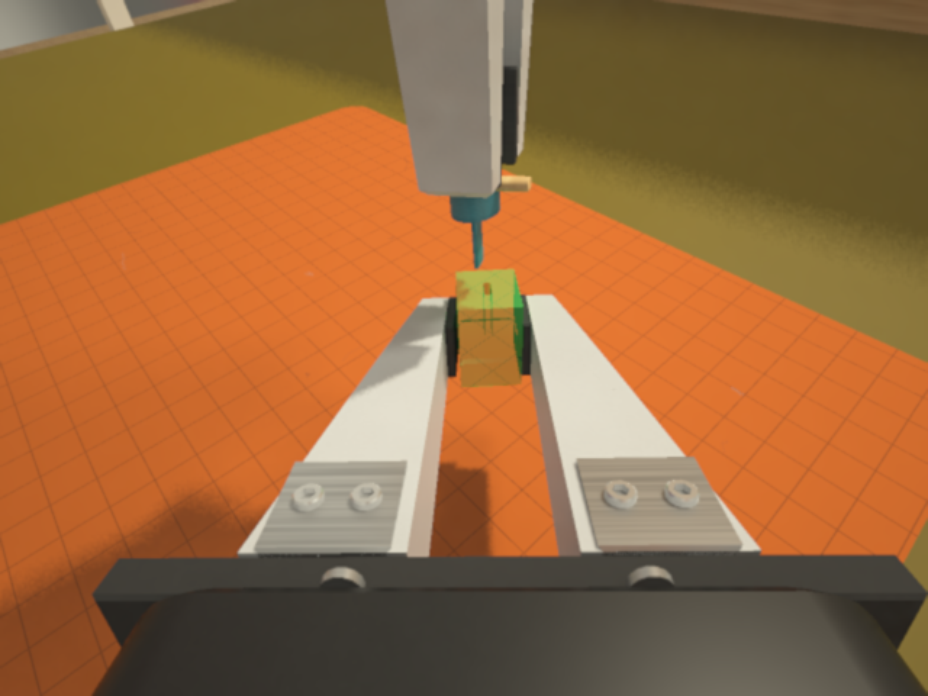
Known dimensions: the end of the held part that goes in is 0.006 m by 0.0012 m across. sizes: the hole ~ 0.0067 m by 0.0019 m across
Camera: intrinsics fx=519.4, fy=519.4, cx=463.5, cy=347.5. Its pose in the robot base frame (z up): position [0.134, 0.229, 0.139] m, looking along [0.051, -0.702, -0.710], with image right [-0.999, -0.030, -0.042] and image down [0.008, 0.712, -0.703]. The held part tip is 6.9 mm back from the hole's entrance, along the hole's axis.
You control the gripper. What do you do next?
Twist the held part 16 deg counterclockwise, as seen from its back end. Move the held part 1.9 mm right. Then push it straight in.
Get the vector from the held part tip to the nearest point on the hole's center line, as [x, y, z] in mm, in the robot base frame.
[-1.9, -0.5, -0.1]
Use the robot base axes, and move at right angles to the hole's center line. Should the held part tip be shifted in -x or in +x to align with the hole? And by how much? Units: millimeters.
-x, 1.9 mm
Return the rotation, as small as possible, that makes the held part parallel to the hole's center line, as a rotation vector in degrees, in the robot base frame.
[0, -2, 0]
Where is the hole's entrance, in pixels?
(487, 288)
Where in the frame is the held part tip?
(479, 263)
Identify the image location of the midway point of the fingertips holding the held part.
(476, 174)
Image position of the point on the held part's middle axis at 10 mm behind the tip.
(476, 223)
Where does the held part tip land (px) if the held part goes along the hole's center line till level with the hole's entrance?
(479, 289)
